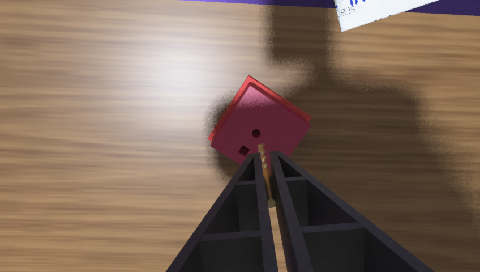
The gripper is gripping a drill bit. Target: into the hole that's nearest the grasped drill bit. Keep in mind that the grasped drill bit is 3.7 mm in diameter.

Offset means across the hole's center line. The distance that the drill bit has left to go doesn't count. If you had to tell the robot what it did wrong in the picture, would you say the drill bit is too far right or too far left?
I'd say it's too far right.

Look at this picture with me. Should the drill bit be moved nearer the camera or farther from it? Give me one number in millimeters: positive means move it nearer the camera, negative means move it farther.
-3.5 mm
